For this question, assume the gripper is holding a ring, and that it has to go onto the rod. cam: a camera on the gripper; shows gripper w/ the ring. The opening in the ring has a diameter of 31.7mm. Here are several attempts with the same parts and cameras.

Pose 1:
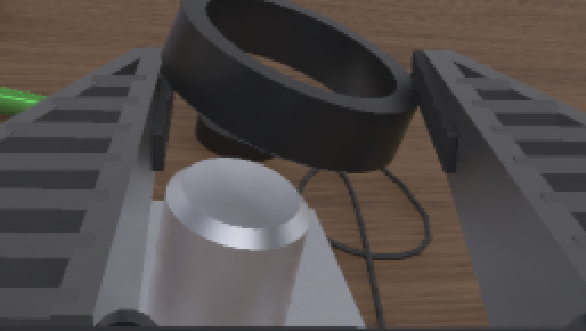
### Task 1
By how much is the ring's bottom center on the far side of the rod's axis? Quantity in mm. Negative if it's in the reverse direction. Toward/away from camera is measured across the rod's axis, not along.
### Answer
+4.9

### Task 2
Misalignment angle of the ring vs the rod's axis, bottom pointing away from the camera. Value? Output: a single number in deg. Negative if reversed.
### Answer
-4
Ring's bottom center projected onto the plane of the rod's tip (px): (260, 178)

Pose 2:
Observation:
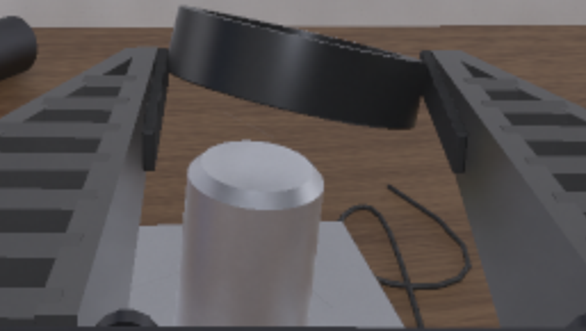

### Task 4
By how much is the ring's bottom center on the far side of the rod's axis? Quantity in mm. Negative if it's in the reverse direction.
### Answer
-8.0

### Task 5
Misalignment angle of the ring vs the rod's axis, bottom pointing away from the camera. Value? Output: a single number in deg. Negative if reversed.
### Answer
-15
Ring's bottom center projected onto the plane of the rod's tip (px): (278, 189)

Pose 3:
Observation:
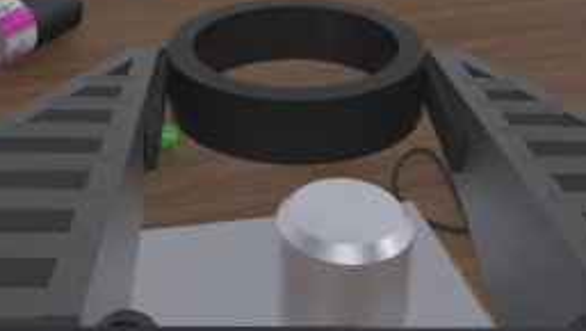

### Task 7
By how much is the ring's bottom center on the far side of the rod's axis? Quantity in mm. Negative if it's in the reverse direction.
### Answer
-4.4

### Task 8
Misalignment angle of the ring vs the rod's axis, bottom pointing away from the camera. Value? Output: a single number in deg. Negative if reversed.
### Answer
-1
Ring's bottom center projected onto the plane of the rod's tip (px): (291, 221)

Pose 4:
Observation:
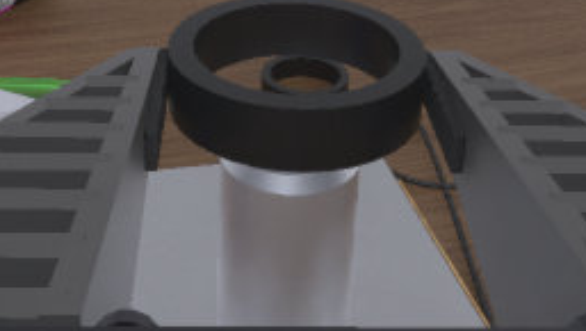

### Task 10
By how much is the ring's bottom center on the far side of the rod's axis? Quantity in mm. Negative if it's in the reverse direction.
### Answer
-2.7

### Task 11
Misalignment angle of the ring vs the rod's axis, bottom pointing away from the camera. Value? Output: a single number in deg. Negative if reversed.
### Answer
0
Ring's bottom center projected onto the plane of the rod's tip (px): (292, 151)

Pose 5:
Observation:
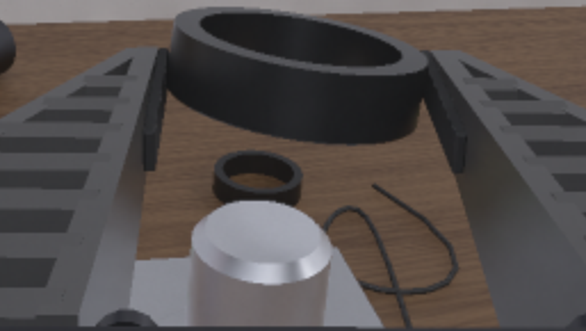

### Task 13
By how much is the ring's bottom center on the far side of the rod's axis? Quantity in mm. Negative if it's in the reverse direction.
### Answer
-1.3

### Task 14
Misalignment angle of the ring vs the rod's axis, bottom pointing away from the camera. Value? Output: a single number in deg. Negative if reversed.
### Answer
-7
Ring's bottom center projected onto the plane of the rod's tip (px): (277, 236)

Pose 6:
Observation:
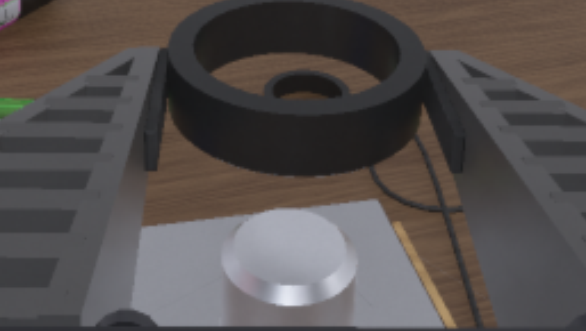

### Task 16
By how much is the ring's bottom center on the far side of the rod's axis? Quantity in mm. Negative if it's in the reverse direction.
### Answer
+0.1

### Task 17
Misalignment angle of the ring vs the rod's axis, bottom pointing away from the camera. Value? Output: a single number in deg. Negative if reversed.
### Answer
0
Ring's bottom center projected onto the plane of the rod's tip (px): (289, 244)

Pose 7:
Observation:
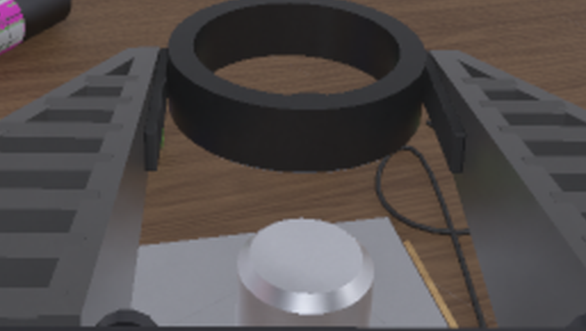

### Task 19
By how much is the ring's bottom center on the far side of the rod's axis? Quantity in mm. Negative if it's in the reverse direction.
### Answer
-0.4

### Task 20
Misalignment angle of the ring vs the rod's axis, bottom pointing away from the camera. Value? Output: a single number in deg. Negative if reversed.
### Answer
0
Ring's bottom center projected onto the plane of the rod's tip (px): (288, 254)

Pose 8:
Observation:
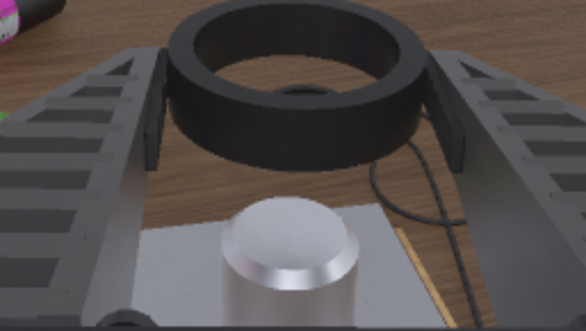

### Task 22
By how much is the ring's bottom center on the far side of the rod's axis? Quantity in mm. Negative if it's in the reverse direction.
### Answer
0.0

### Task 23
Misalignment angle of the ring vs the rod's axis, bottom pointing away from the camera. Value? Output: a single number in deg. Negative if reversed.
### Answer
0
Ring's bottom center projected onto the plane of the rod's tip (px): (290, 231)
